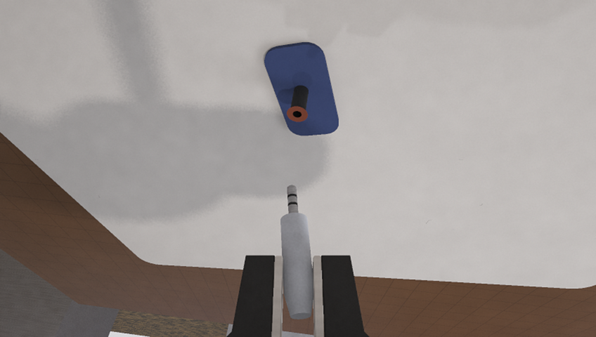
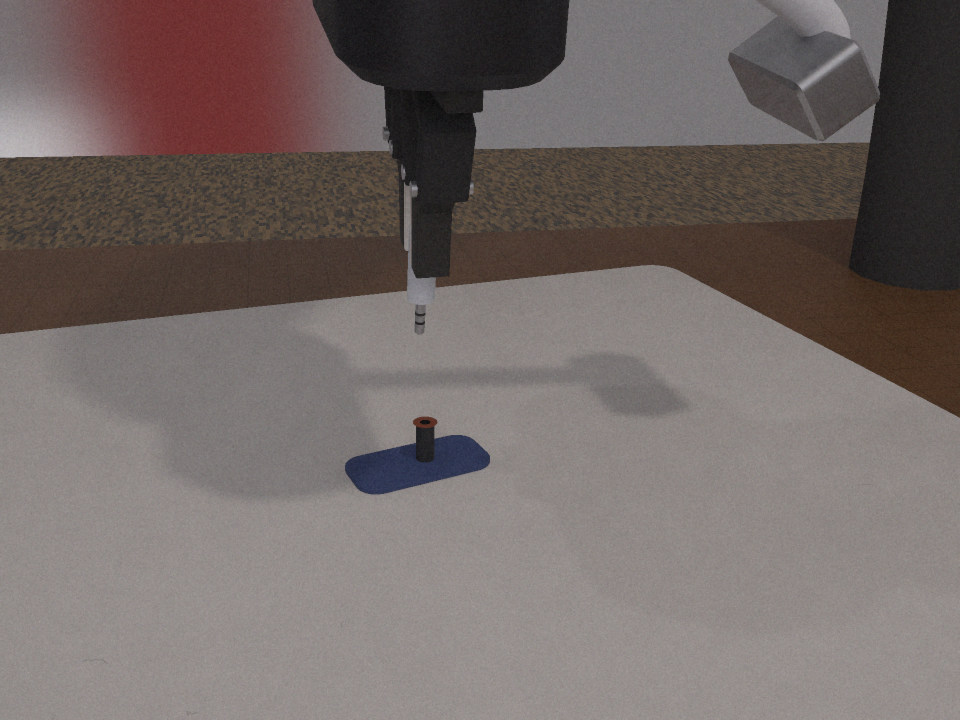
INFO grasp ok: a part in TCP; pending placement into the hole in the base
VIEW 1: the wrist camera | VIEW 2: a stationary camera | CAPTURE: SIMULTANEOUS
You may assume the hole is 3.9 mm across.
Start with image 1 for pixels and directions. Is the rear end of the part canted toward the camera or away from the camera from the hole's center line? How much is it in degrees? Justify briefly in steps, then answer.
If it were straight, the part would be seen about 56° from end-on
It's seen about 55° from end-on
Its rear end leans 56 - 55 = 1° toward the camera, so its tip points away from the camera
=> Toward, 1°
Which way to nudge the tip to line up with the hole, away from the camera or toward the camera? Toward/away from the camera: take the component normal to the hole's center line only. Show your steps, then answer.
Image 1: tip at [291, 186], hole at [297, 114]
Image 2: tip at [419, 332], hole at [425, 422]
Let g be the gap along the axis, d the offset away from image 1's camera, and s the offset to the right in image 1
s ≈ 2.5 mm
In image 1 it looks 26.8 mm out along the axis: 0.7 g + 0.72 d - 0.01 s = 26.8
In image 2 it looks -1.9 mm across the axis (right is positive): -1.0 d + 0.07 s = -1.9
Solving: g = 36.2 mm, d = 2.1 mm
=> Toward
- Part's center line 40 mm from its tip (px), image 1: [299, 293]
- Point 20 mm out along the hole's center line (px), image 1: [291, 149]
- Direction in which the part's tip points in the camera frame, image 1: [-0.07, -0.79, 0.61]
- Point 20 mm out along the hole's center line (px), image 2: [425, 372]
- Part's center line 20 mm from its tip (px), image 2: [421, 282]
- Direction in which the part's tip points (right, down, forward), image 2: [-0.07, 0.83, 0.56]
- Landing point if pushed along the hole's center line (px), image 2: [419, 425]
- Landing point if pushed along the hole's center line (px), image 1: [302, 118]
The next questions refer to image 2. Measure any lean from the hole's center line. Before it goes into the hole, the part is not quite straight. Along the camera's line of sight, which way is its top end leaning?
Toward the camera
